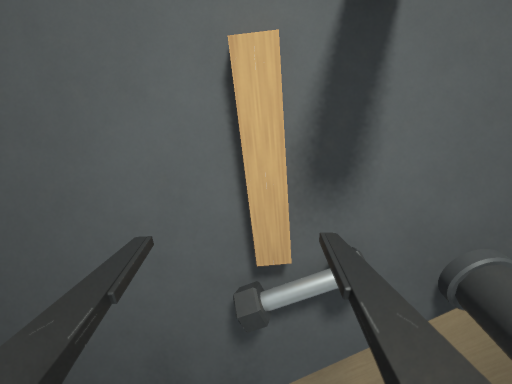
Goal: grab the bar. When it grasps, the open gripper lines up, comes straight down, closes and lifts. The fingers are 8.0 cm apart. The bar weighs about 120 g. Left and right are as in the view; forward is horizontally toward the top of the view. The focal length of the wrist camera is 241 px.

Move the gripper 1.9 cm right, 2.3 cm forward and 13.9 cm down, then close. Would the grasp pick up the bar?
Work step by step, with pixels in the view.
Open fingertips: (223, 136) and (305, 134)
Their height above the table: 1.3 cm
Way in: clear.
The fingers overlap it by 0.9 cm from their tips.
Width at the pads: 4.0 cm
Once gripped, the pads press on it head-on.
Weight: about 120 g
Center of mass: (265, 168), 3.3 cm horizontally from the middle of where it's gripped
The pads can hold that.
Answer: Yes

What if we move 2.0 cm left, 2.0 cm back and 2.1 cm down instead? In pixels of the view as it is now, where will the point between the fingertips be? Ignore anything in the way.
(205, 245)

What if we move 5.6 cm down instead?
(241, 192)
